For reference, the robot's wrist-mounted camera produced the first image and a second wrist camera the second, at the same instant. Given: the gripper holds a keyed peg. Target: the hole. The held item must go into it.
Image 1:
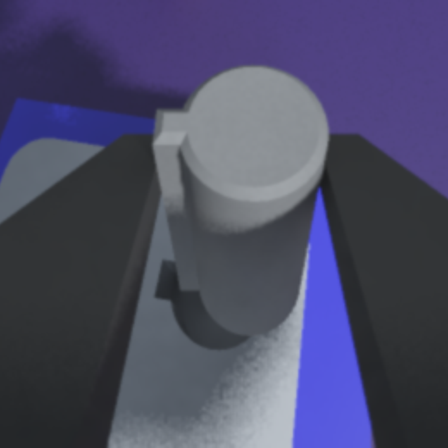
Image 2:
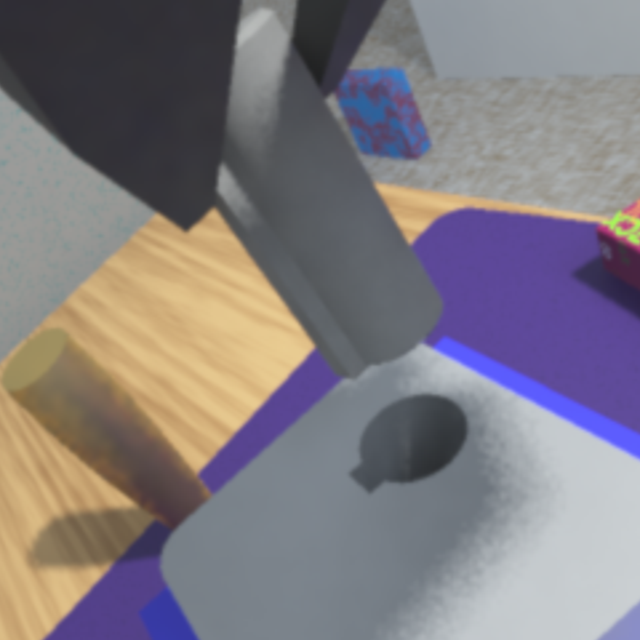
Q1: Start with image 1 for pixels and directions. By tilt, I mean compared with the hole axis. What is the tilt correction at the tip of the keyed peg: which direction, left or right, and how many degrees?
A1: Right, 2°

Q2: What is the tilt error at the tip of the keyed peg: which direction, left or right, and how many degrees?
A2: Left, 2°

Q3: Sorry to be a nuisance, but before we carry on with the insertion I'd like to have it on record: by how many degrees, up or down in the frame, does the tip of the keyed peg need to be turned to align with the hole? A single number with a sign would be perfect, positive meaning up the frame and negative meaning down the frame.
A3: +11°

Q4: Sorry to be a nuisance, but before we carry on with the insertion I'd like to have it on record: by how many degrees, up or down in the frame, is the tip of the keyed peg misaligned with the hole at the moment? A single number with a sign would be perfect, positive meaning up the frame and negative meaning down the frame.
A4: -11°

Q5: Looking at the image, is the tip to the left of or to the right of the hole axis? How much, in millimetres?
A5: Right, 6.7 mm

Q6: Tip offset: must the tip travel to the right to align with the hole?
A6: No

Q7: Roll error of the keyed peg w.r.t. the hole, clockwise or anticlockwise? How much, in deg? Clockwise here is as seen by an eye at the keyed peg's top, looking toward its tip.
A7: Anticlockwise, 10°

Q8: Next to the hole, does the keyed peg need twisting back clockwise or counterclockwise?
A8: clockwise
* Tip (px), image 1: (249, 278)
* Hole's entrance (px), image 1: (219, 289)
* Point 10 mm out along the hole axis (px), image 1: (216, 282)
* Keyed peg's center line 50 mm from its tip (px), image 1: (253, 132)
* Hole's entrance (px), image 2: (411, 436)
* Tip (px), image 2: (394, 332)
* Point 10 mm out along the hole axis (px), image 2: (392, 404)
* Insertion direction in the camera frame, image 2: [0.52, 0.60, 0.61]
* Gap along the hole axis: 22.5 mm
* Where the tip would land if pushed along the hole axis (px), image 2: (436, 412)
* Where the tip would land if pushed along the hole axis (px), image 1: (251, 294)

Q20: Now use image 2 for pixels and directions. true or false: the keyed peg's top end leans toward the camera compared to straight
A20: false

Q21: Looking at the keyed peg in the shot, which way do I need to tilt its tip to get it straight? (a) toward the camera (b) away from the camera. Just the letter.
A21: b
